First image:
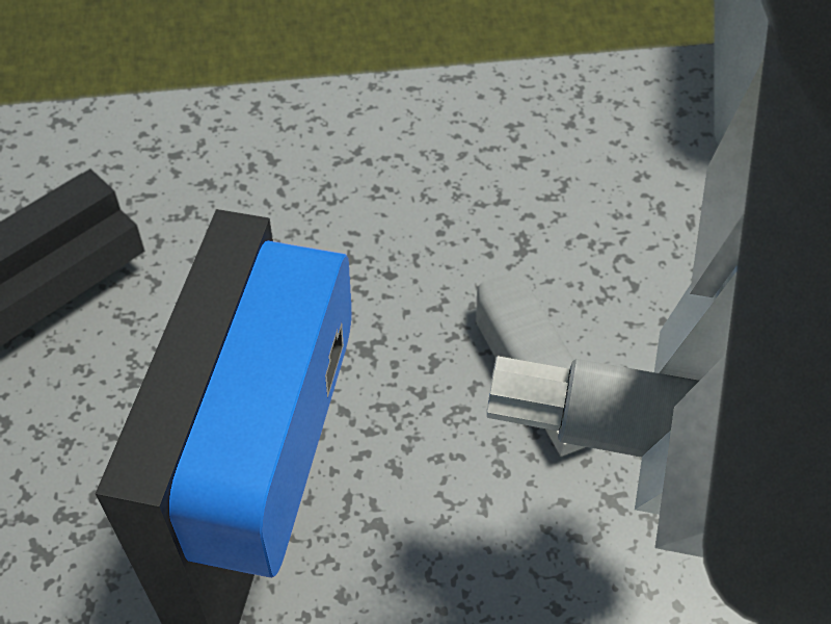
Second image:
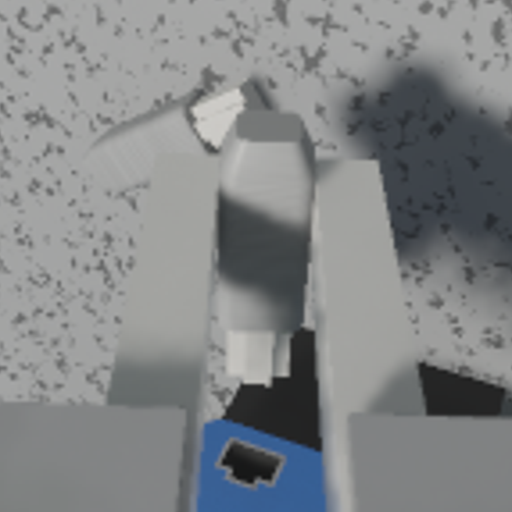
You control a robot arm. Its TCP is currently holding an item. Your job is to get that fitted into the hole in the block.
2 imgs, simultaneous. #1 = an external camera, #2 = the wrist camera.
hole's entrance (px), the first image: (334, 359)
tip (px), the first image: (491, 387)
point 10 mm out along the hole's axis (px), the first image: (381, 368)
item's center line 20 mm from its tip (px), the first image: (589, 404)
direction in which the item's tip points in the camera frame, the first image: [-0.98, -0.17, 0.11]
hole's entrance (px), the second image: (251, 461)
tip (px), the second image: (257, 364)
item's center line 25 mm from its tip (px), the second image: (262, 264)
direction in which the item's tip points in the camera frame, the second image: [-0.03, 0.83, 0.56]
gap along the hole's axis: 33.2 mm
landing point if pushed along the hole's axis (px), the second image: (252, 473)
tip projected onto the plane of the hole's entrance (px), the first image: (332, 358)

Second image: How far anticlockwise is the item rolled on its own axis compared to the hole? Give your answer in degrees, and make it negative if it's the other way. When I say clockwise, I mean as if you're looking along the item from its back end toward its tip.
21

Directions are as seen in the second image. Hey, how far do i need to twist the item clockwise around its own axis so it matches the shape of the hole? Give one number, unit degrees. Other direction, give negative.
21

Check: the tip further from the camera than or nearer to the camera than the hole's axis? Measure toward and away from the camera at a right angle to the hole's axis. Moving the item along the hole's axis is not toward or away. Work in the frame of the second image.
nearer

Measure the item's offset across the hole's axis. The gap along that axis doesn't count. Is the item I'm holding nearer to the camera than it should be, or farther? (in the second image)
It's nearer than it should be.

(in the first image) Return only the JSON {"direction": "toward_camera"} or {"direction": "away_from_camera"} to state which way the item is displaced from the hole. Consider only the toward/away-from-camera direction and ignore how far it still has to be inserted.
{"direction": "toward_camera"}

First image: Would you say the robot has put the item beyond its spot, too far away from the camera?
No
